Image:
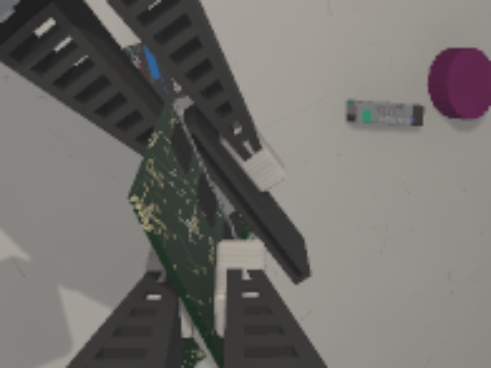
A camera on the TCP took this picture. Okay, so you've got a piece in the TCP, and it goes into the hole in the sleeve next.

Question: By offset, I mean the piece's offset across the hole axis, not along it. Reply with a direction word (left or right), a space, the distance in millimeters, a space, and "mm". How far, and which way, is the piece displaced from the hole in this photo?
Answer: left 9.3 mm
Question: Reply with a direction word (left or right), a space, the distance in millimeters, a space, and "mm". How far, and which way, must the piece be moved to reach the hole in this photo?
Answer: right 9.3 mm
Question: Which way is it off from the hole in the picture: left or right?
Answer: Left
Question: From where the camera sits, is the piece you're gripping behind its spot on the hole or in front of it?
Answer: In front
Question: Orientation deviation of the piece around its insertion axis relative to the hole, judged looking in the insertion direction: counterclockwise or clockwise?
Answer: clockwise
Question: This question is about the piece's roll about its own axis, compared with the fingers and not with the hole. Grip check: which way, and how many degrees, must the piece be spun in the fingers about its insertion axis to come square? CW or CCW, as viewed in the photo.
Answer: CW 22°
